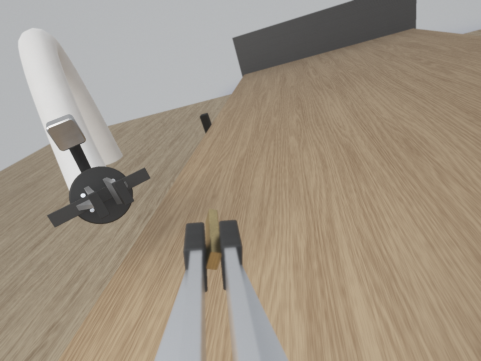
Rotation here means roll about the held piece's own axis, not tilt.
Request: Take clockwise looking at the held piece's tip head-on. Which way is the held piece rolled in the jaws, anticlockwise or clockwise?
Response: anticlockwise
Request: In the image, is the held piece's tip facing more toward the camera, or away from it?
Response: away
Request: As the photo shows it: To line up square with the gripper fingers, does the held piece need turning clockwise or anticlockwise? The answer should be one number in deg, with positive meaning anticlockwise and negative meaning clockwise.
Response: 16.5
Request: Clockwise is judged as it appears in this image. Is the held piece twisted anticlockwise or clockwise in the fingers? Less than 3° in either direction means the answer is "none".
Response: clockwise
